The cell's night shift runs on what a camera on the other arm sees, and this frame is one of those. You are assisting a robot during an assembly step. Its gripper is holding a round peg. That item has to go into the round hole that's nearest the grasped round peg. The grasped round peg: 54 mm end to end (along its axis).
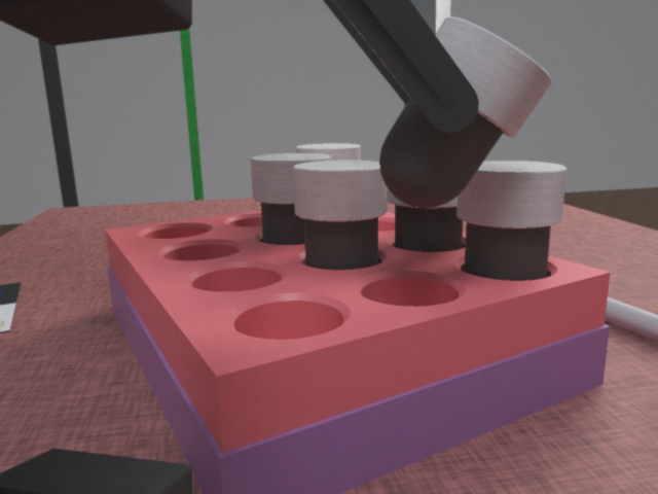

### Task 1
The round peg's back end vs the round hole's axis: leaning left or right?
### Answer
Right
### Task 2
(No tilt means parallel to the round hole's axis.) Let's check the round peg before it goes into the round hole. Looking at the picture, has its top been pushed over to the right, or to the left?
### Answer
Right
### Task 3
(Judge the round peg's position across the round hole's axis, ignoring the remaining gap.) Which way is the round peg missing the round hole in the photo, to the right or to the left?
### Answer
It's missing it to the left.
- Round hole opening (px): [409, 286]
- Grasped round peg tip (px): [401, 199]
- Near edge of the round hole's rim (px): [409, 304]
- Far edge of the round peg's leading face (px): [401, 198]
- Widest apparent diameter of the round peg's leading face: 18 px
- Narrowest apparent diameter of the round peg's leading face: 3 px
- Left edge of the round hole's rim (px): [361, 285]
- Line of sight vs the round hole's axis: 71.0 degrees
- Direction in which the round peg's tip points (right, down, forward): [-0.51, 0.82, 0.28]
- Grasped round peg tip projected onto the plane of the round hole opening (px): [400, 287]
